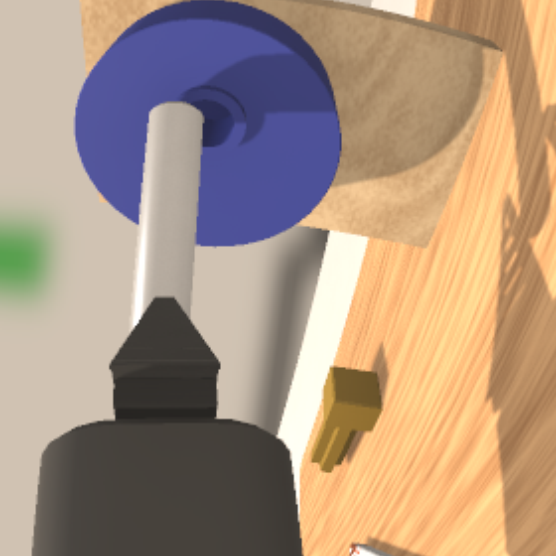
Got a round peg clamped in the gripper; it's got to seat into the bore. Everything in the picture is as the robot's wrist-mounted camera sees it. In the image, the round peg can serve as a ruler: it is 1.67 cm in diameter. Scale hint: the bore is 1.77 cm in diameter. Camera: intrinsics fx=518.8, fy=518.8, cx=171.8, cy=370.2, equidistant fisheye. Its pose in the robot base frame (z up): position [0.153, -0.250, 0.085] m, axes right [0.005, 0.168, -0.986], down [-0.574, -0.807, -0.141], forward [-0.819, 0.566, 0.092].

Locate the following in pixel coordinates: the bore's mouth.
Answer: (206, 123)
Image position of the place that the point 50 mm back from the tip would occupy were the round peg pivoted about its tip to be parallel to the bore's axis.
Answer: (142, 202)
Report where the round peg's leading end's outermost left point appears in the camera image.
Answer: (156, 109)
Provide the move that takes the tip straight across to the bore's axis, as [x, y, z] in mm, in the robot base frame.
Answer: [-5.5, 0.0, -9.2]
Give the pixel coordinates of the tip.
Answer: (176, 111)
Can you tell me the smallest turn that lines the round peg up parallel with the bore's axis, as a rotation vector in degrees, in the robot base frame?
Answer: [-4, 0, 33]
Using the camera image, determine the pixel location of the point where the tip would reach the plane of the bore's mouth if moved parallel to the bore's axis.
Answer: (178, 106)
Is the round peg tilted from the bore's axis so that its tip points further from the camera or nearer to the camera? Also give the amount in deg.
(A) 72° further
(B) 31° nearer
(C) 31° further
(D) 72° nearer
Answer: B
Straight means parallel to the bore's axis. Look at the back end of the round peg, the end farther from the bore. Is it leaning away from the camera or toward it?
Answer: Away
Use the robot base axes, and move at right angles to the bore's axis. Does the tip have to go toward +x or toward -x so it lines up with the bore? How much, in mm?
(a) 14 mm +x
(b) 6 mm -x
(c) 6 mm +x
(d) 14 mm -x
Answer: b
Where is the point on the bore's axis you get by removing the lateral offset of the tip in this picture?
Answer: (205, 129)
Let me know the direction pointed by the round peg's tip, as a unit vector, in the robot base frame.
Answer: [0.54, 0.84, 0.07]
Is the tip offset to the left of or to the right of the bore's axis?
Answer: Left
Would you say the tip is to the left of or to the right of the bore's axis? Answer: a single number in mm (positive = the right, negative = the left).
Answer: -10
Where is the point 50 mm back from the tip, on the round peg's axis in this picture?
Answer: (164, 263)
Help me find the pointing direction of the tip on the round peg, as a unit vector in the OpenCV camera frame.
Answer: [0.07, -1.00, 0.03]
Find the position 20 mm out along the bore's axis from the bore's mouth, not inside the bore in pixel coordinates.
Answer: (198, 154)
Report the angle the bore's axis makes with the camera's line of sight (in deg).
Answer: 28°
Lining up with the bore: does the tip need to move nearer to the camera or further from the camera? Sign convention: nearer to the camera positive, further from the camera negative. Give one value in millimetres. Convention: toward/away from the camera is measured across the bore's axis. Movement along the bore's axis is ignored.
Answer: -3
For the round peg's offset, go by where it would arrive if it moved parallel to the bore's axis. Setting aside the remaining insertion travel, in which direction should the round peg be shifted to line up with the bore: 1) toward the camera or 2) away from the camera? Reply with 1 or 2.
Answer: 2
